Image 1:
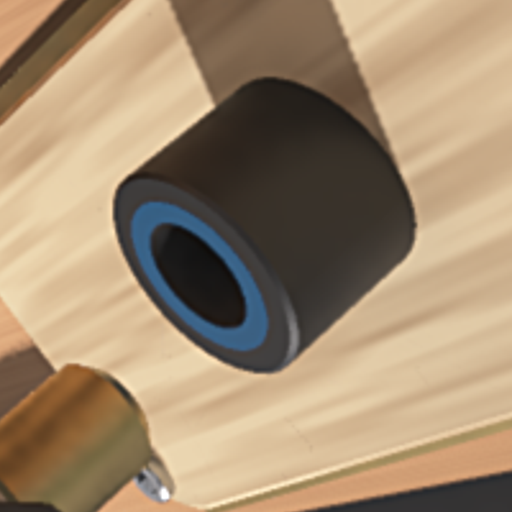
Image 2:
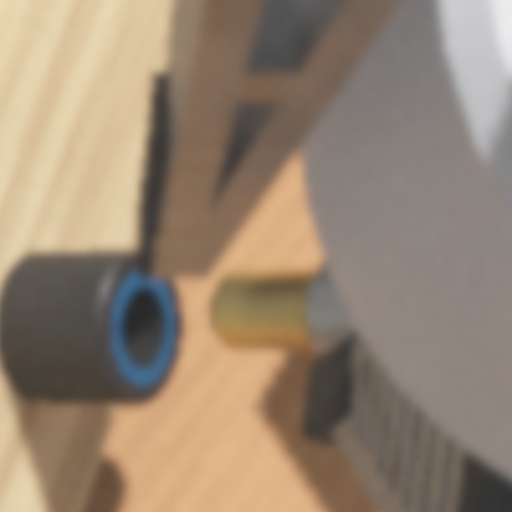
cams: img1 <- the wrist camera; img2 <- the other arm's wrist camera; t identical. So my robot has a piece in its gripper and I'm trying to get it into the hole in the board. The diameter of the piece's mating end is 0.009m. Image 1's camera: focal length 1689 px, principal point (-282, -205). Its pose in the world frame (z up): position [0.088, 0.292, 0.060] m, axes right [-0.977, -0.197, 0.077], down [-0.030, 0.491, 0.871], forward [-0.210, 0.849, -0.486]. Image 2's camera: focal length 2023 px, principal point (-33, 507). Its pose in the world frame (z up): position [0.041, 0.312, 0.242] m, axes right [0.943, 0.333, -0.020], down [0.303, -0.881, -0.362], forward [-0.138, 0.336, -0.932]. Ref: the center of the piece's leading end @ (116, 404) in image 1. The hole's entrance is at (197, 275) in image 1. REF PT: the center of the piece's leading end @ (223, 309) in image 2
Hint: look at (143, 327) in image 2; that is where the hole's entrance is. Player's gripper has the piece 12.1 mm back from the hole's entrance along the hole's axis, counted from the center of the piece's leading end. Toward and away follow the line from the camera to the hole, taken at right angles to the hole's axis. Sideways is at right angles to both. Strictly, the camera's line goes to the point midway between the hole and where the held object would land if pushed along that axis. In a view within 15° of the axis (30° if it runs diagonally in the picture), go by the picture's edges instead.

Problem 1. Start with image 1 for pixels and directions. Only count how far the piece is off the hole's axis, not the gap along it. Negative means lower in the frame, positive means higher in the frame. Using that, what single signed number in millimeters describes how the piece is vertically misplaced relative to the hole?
-3.2 mm

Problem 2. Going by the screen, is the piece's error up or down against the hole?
The error is down on the screen.
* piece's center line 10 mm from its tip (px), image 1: (23, 487)
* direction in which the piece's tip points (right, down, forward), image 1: [0.78, -0.44, 0.44]
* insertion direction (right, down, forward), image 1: [0.79, -0.44, 0.44]
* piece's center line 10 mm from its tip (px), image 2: (303, 310)
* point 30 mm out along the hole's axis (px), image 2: (380, 330)
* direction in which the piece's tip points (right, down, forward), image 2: [-0.78, -0.06, 0.62]
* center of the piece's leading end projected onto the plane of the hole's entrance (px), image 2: (131, 309)
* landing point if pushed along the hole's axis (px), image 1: (222, 312)

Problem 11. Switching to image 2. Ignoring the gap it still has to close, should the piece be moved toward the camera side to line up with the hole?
No

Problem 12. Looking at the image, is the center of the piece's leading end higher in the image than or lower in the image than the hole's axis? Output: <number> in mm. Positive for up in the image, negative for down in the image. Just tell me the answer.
2.1
